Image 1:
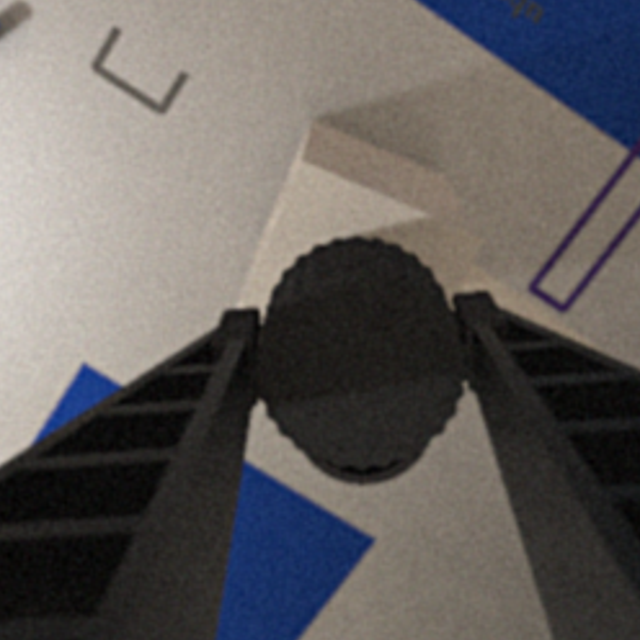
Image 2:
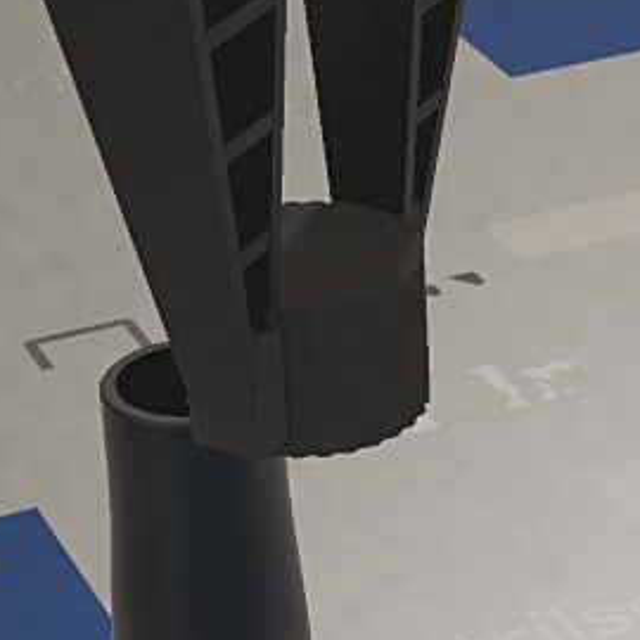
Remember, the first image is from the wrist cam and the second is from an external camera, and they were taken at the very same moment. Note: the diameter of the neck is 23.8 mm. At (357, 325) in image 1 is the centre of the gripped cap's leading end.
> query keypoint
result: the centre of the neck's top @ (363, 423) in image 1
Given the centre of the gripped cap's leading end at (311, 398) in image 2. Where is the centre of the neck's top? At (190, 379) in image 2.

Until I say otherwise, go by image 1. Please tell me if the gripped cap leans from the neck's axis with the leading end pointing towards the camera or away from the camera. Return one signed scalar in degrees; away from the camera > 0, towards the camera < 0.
-1

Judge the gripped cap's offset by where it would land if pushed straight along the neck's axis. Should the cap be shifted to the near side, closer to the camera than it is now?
No

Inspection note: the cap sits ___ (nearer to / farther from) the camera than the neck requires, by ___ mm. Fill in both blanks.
Nearer to, 18.3 mm

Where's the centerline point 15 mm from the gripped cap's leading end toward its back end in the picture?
(359, 358)

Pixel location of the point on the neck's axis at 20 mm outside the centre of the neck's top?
(367, 479)

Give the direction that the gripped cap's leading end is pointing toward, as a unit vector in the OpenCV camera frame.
[0.01, -0.27, 0.96]

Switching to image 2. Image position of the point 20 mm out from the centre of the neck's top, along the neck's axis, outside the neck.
(178, 241)

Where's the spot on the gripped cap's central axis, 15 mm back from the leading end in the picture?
(304, 293)

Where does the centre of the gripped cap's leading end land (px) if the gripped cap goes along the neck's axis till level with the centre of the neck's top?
(312, 409)

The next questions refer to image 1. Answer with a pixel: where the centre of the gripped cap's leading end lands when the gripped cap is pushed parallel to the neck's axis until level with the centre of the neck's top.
(357, 322)

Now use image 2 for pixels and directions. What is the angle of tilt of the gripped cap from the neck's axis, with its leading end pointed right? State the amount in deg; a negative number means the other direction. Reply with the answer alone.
1
